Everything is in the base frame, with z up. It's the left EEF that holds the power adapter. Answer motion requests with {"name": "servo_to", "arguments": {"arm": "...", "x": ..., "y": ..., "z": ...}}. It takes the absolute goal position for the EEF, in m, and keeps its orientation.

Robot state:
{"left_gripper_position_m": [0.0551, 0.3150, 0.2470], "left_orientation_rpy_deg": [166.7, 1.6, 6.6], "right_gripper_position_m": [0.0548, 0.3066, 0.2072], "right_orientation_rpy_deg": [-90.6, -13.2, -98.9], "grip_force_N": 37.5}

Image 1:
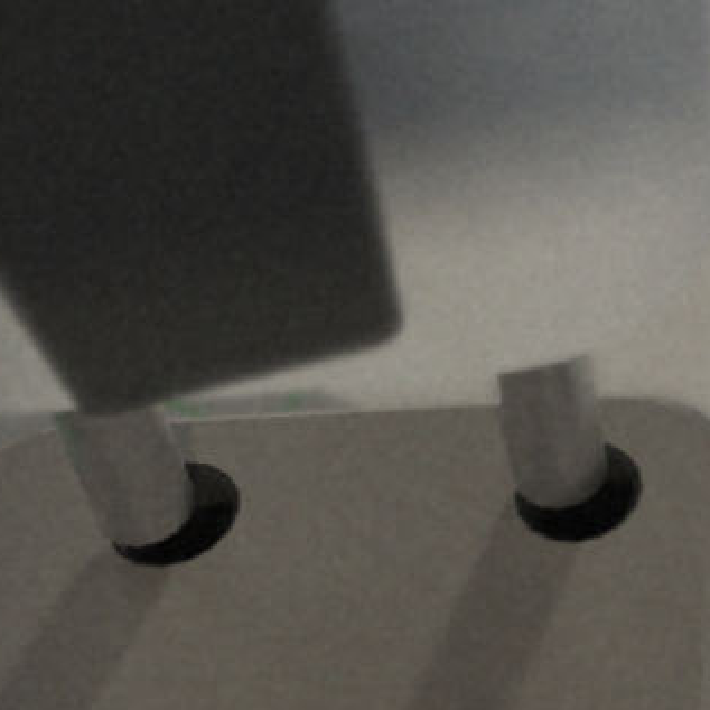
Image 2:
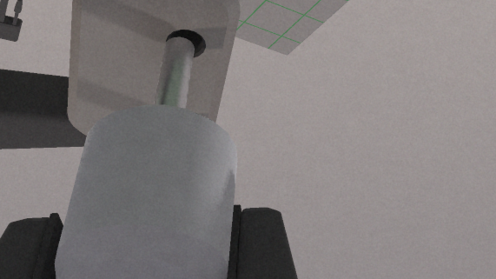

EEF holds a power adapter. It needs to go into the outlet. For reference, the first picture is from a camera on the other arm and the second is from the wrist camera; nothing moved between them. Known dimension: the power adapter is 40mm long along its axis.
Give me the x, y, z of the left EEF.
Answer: [0.0551, 0.3150, 0.2470]
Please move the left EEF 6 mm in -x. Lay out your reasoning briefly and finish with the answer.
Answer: Now at [0.0551, 0.3150, 0.2470]
Move by [-0.0060, 0.0000, 0.0000]
x: 0.0551 - 0.0060 = 0.0491
y: 0.3150 + 0.0000 = 0.3150
z: 0.2470 + 0.0000 = 0.2470
So: {"name": "servo_to", "arguments": {"arm": "left", "x": 0.0491, "y": 0.3150, "z": 0.2470}}
